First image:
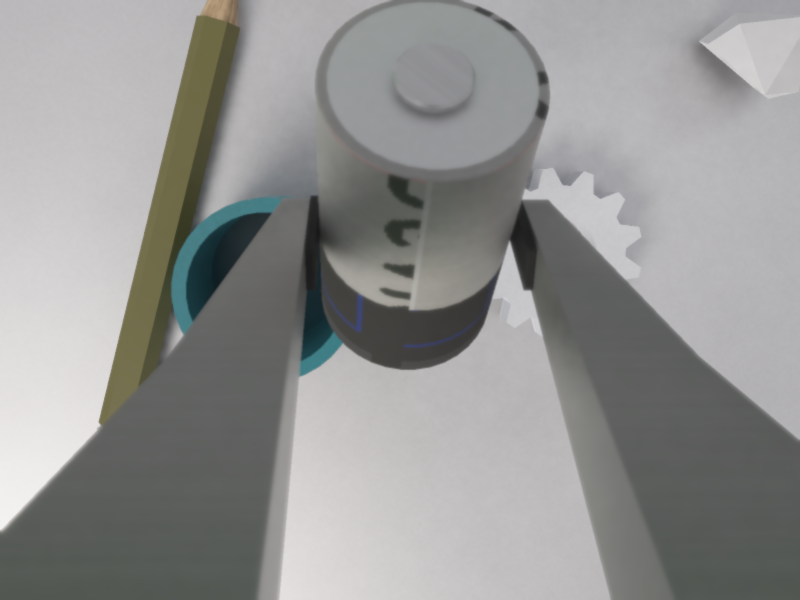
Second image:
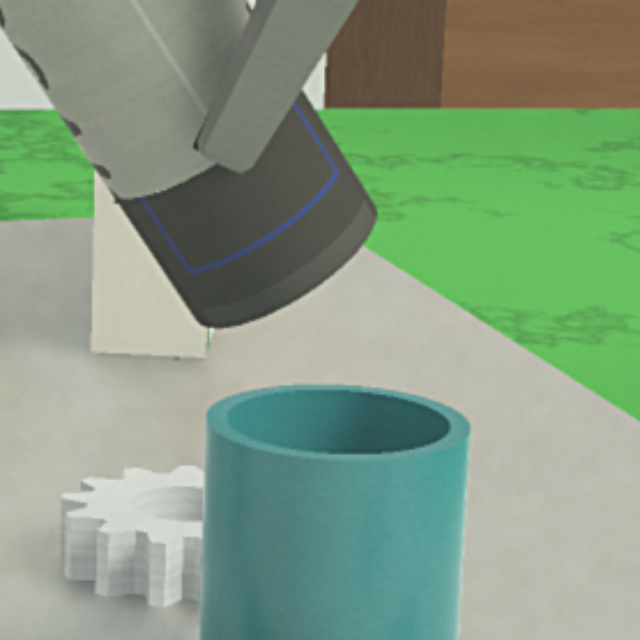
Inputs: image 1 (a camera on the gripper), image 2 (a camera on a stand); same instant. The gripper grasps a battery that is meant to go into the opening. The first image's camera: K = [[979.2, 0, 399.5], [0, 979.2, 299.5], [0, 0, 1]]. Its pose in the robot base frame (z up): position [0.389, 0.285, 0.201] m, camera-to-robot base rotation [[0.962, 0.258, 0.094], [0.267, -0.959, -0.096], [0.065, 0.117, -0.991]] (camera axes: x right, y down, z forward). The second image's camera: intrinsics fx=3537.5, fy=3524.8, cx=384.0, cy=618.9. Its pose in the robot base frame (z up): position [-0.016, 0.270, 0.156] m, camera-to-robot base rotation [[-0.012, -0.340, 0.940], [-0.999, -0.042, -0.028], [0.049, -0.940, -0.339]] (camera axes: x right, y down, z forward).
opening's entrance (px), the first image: [265, 291]
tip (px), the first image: [405, 293]
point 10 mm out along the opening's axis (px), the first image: [261, 298]
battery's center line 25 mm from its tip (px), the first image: [417, 205]
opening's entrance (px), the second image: [338, 421]
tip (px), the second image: [286, 264]
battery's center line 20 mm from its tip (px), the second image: [201, 132]
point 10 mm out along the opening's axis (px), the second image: [342, 339]
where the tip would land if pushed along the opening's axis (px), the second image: [282, 368]
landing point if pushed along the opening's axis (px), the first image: [400, 285]
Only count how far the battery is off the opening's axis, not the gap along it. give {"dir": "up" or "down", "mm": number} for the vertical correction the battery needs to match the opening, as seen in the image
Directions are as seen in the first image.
{"dir": "down", "mm": 0.9}
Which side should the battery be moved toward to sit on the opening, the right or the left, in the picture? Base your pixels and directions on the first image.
left
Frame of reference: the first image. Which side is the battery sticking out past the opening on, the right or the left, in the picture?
right
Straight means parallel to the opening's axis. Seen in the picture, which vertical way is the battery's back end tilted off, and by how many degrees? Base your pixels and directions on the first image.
Up, 34°
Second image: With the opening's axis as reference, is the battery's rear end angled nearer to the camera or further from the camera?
nearer
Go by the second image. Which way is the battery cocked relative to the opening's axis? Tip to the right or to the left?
right
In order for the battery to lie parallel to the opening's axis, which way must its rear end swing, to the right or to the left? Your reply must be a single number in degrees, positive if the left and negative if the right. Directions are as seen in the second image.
-33
